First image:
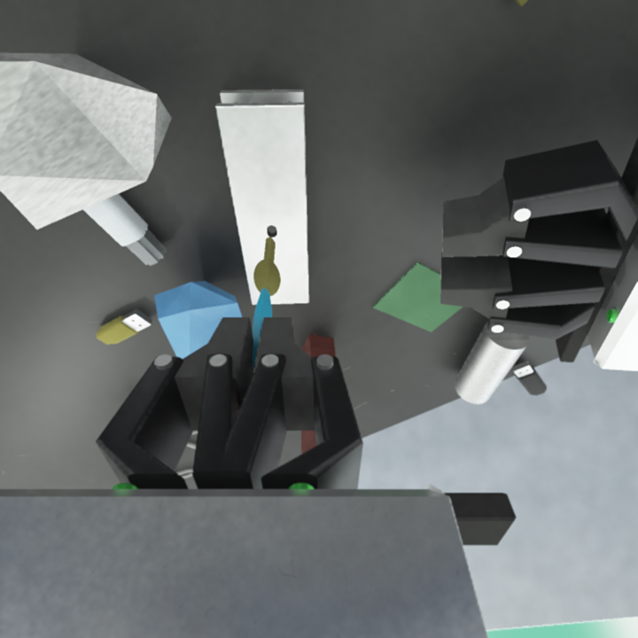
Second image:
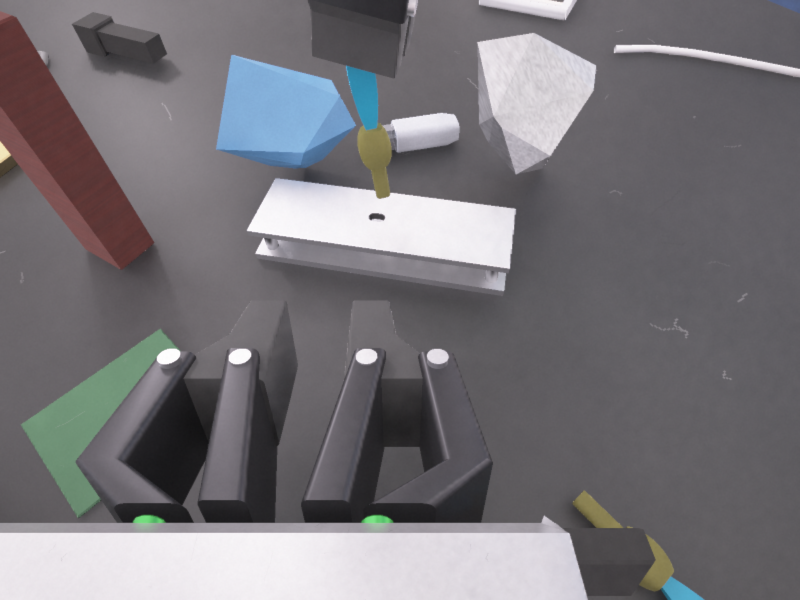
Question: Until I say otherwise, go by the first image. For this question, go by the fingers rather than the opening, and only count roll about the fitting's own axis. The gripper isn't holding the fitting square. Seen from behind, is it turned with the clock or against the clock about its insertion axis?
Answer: It's turned against the clock.
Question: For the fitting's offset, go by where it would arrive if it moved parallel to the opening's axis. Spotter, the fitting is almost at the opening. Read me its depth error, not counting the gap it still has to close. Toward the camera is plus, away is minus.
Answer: +3.2 mm
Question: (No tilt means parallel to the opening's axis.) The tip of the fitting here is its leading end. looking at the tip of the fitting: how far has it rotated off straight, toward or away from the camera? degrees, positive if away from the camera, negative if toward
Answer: -6.7°
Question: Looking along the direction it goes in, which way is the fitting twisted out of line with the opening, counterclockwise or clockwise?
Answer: It's twisted 23.6° counterclockwise out of line.
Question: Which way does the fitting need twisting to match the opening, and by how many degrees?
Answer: Clockwise, 23.6°
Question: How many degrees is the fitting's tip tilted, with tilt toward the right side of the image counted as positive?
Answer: 1.5°
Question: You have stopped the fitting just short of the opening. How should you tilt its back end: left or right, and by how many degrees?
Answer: Right, 1.5°
